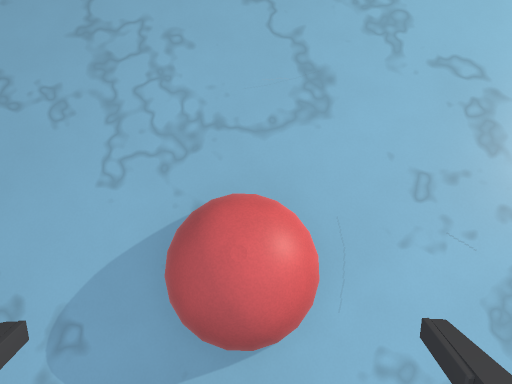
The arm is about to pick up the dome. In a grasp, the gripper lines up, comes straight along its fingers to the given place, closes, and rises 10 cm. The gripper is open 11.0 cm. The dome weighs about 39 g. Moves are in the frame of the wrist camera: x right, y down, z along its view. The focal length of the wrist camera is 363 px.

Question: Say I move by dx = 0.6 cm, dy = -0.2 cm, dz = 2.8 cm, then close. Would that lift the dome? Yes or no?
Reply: No

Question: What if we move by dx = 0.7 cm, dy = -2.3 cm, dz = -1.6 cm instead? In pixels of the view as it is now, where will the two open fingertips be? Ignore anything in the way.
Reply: [17, 259] and [479, 255]
